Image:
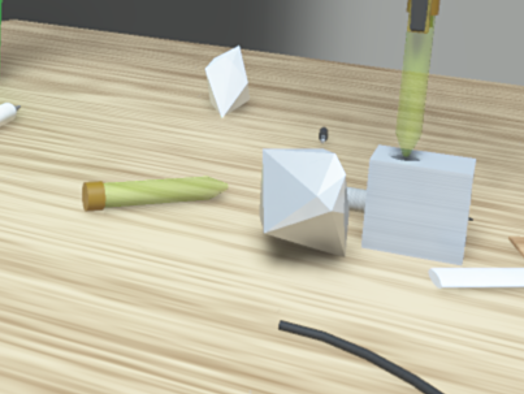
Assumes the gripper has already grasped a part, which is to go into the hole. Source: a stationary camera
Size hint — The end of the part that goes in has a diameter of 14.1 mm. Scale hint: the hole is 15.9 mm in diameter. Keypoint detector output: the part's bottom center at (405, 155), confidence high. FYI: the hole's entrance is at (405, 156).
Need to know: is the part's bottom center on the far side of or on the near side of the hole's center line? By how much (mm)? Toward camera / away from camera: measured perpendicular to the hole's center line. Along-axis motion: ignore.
Hard to tell from this view: somewhere between 5 mm to the near side and 7 mm to the far side. A closer look or another angle would help.
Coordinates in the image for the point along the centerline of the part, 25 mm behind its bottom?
(410, 111)
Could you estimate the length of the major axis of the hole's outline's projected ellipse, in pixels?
30
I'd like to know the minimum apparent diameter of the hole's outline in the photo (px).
8
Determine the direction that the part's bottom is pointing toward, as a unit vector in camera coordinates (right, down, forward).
[-0.08, 0.98, 0.19]
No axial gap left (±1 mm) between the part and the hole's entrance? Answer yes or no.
Yes
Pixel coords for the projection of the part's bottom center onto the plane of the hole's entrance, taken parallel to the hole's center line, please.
(405, 156)
